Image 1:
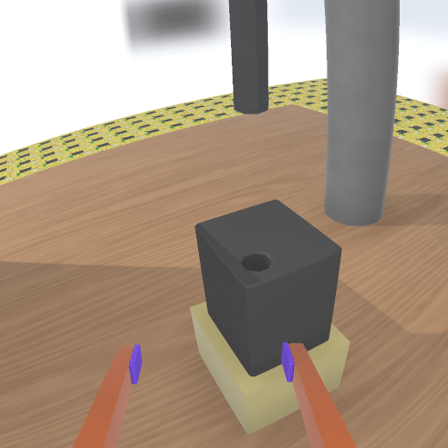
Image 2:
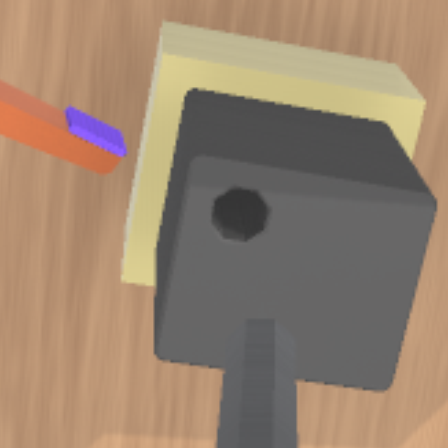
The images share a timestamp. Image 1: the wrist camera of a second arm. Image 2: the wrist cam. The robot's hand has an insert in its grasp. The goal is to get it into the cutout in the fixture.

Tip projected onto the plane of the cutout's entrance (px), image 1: (258, 260)
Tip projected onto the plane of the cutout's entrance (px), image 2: (238, 219)
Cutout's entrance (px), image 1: (256, 261)
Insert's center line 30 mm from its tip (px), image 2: (257, 434)
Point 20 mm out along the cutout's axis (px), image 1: (255, 220)
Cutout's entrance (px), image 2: (239, 216)
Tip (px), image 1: (251, 109)
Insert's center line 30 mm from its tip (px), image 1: (249, 21)
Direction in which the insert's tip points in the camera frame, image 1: [0.05, 0.79, 0.62]
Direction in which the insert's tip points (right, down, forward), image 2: [-0.01, -0.27, 0.96]
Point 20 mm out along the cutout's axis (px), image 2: (245, 249)
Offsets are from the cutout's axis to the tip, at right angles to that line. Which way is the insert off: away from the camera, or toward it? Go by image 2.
away
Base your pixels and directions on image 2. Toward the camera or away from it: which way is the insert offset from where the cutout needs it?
Away
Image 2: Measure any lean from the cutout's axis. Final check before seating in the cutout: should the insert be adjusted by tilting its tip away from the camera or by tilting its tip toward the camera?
It should be adjusted by tilting its tip 3° toward the camera.
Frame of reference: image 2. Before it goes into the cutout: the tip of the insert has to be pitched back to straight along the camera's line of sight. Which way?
Toward the lens
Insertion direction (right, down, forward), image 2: [-0.10, -0.29, 0.95]
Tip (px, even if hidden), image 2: (261, 349)
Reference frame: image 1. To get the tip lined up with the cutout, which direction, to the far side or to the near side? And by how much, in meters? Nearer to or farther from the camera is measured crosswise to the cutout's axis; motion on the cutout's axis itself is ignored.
Near side, 0.0004 m
